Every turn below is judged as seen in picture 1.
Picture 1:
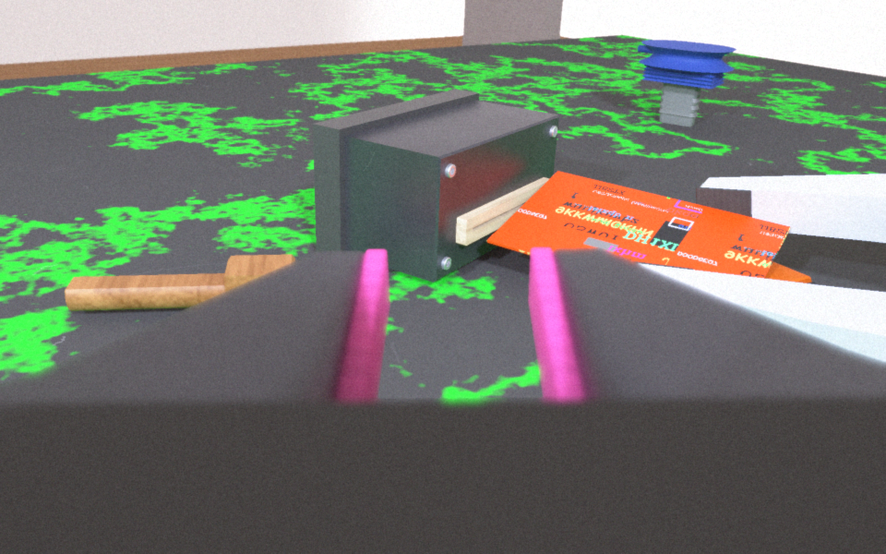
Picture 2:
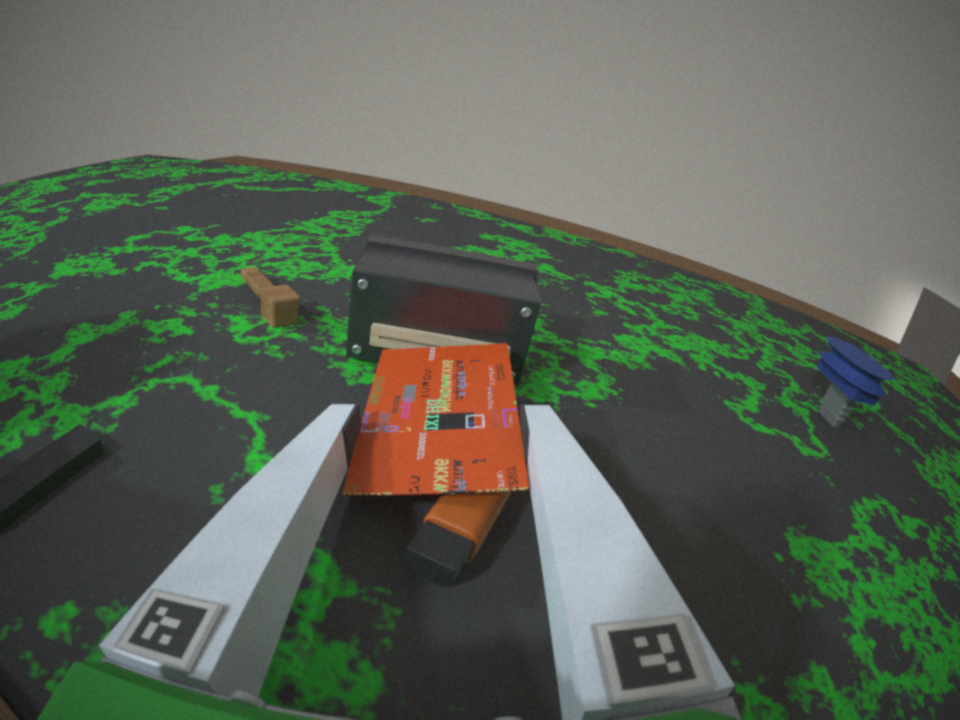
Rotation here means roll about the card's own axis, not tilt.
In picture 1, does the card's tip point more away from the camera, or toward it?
Away

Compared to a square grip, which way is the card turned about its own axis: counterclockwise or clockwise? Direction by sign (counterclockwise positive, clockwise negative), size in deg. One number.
2.3

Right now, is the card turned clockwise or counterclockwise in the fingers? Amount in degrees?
Counterclockwise, 2.3°

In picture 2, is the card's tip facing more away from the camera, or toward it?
Away
